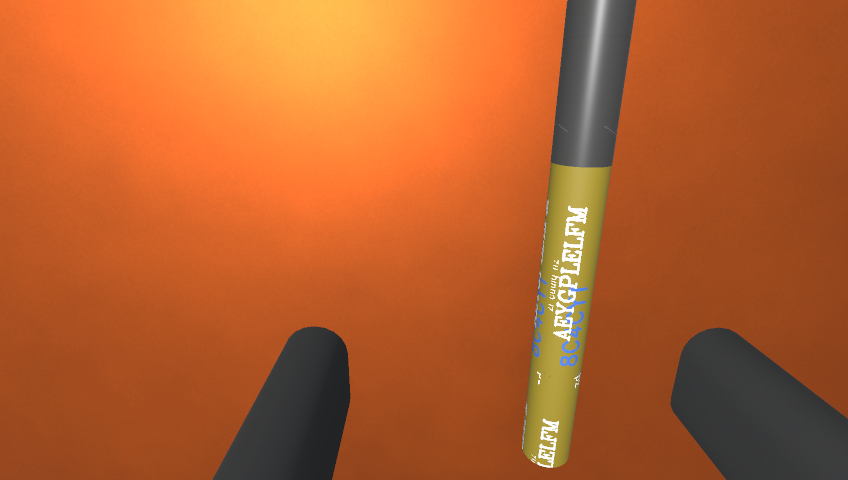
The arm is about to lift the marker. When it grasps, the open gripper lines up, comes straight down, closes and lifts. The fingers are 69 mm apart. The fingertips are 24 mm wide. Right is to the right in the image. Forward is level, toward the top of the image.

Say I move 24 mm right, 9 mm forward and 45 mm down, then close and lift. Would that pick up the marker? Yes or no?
Yes

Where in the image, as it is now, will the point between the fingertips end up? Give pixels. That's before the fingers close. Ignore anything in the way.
[565, 259]

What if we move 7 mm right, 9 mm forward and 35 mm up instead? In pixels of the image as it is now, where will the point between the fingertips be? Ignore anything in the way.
[620, 478]

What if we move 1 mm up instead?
[513, 377]

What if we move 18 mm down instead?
[498, 330]

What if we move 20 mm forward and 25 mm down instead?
[497, 244]
